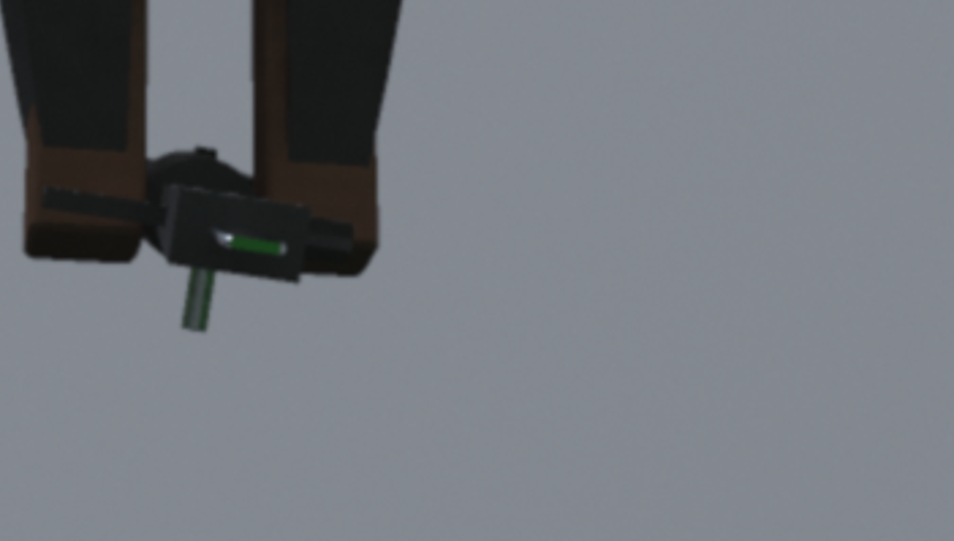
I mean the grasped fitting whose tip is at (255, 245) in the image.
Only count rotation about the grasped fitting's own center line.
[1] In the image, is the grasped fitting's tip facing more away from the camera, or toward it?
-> Toward
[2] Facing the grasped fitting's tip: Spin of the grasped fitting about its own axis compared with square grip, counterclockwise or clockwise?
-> Clockwise
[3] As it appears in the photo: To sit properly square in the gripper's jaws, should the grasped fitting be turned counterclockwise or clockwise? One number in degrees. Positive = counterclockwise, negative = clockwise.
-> 5
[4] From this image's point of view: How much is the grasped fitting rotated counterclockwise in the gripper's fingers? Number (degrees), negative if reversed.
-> -5
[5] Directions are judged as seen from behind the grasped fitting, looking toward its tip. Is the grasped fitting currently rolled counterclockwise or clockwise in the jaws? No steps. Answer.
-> Counterclockwise
